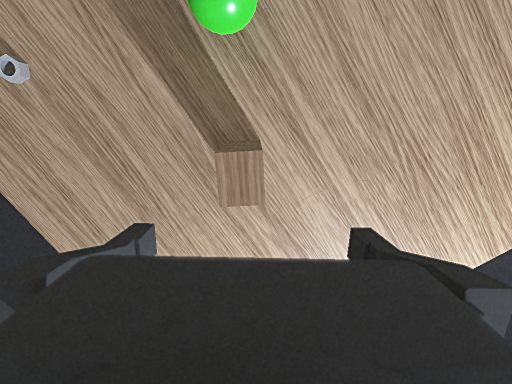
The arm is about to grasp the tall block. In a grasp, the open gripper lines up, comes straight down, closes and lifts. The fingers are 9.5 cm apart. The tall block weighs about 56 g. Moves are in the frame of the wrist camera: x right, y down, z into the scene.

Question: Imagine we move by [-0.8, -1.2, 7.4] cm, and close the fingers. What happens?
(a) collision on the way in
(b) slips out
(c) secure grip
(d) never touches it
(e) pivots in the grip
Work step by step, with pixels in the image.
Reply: Open fingertips: [182, 206] and [303, 208]
Their height above the table: 5.8 cm
Way in: clear.
Between the pads: nothing. They close 0.4 cm to the side of it.
Answer: d
